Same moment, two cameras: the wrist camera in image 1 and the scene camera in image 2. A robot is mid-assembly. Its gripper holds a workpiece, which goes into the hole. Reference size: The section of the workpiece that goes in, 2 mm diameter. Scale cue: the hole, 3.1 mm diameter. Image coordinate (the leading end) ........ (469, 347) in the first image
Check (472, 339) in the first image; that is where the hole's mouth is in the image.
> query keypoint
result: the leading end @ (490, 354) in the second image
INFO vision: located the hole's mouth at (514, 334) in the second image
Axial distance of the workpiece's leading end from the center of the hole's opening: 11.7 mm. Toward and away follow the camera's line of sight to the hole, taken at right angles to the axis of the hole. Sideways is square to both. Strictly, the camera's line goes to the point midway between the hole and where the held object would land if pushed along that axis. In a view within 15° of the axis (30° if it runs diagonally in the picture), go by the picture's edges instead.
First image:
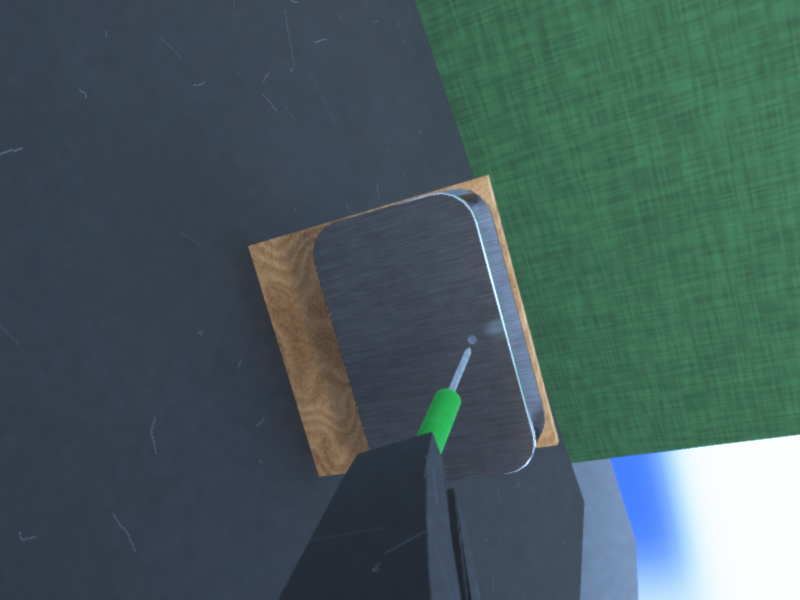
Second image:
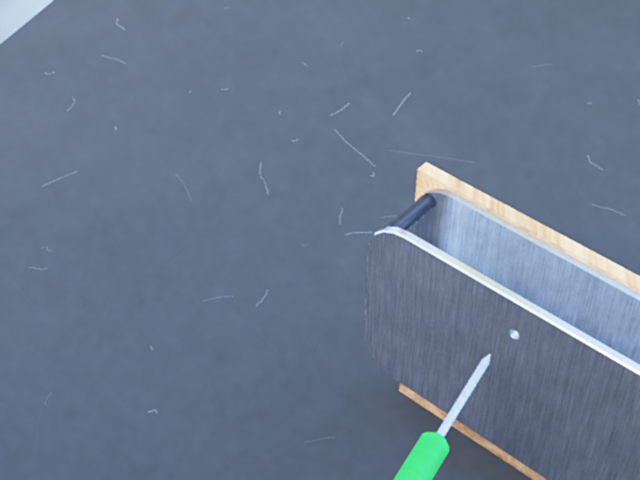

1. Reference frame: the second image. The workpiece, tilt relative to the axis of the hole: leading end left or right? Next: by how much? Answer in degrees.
left, 10°
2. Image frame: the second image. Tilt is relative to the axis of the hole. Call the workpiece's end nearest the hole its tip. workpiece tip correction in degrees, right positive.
10
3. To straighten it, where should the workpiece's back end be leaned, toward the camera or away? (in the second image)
It should be leaned away from the camera.
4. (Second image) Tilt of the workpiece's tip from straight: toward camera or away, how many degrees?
Away, 5°
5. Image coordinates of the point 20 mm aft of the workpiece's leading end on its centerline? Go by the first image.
(457, 377)
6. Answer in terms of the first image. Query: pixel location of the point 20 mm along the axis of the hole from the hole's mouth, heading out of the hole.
(456, 356)
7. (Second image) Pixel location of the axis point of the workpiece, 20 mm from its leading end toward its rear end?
(457, 406)
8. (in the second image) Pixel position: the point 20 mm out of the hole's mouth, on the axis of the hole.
(470, 378)
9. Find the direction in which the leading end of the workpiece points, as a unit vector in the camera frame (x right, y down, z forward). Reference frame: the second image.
[0.50, -0.59, 0.63]
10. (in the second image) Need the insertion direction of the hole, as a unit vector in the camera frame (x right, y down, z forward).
[0.66, -0.52, 0.54]
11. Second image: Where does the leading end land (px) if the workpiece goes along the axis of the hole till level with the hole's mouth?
(515, 329)
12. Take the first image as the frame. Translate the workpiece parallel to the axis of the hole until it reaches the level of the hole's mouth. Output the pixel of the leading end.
(478, 338)
